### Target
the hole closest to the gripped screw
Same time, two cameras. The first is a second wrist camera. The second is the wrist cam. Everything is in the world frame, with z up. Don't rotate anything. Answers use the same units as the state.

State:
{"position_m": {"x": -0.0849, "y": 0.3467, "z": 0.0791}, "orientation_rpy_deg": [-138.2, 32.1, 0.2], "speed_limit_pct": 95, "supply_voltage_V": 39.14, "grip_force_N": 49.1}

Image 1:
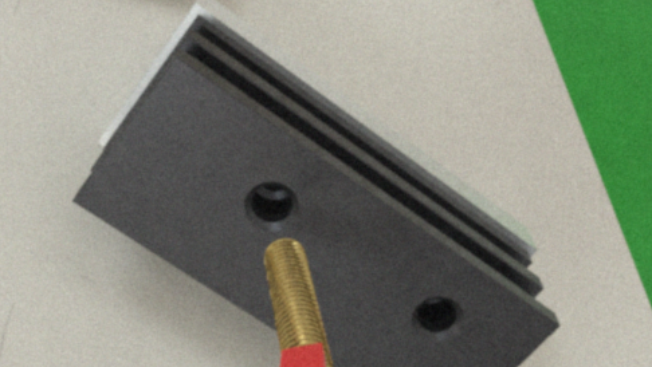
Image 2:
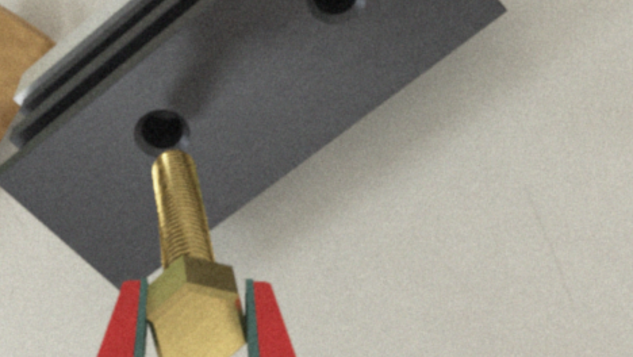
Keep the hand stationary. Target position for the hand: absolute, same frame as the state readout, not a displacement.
{"x": -0.0849, "y": 0.3467, "z": 0.0791}
